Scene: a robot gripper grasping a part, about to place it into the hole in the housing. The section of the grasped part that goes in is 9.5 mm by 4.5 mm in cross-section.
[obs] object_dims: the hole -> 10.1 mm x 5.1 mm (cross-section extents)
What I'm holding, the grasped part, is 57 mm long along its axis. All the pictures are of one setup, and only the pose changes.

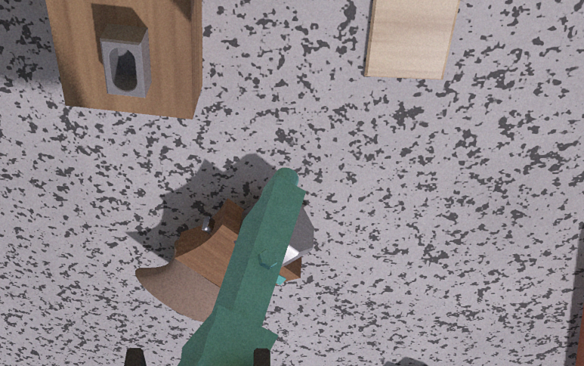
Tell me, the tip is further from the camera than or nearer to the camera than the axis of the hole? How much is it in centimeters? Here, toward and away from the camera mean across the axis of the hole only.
further, 0.09 cm
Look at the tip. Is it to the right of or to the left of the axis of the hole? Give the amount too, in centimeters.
right, 3.47 cm
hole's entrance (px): [122, 70]

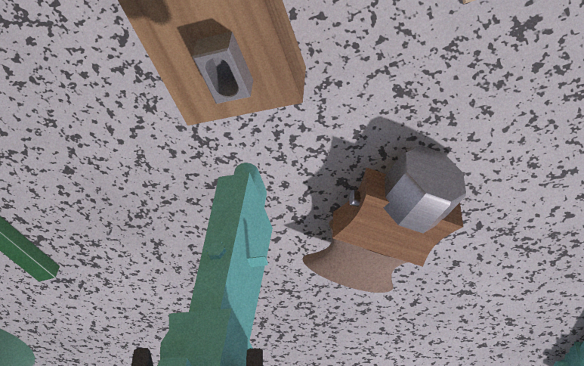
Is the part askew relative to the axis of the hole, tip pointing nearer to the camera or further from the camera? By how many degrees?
further, 4°
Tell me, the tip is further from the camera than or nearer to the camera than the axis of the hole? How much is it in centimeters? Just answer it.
further, 0.24 cm
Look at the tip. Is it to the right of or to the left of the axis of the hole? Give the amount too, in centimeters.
right, 0.95 cm
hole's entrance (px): [221, 78]

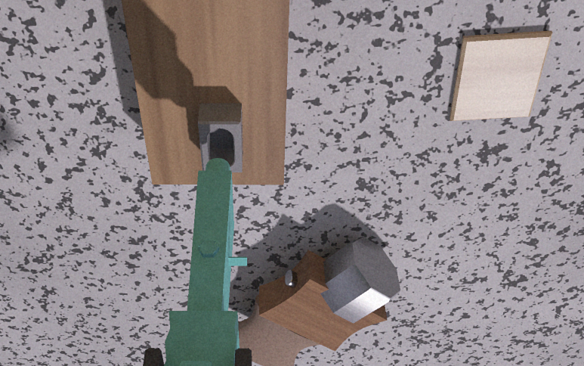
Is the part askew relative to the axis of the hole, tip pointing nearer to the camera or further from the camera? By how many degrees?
0°
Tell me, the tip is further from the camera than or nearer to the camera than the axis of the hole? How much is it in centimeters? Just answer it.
0.00 cm
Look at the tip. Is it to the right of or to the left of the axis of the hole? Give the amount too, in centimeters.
0.00 cm
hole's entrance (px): [220, 149]
